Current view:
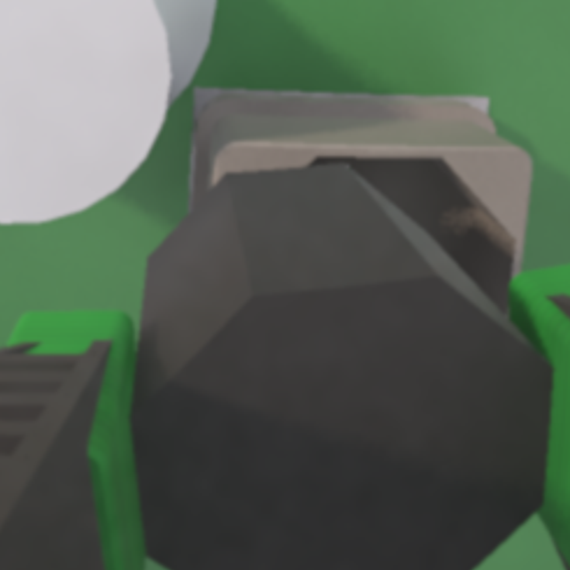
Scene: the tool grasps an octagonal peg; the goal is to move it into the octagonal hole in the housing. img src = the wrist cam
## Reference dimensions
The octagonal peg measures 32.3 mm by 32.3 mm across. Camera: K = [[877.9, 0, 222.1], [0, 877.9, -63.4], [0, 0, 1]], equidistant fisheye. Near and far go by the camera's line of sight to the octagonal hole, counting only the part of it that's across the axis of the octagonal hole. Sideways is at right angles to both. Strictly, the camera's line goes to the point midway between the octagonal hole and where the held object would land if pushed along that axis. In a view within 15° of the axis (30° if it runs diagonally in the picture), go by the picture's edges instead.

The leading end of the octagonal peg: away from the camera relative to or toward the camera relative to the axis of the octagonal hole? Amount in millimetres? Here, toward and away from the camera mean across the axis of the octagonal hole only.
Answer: toward, 4 mm
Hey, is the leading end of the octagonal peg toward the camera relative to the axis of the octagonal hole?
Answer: yes
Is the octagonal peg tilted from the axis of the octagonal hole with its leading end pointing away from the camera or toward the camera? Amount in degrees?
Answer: 0 degrees
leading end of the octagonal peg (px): (291, 301)
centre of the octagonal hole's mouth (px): (368, 300)
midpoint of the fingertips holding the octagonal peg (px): (328, 398)
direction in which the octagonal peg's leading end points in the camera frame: [-0.05, 0.03, 1.00]
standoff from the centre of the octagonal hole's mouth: 0 mm
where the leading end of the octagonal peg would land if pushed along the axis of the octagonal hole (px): (291, 299)
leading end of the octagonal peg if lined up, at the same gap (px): (369, 302)
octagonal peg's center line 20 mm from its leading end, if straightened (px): (314, 376)
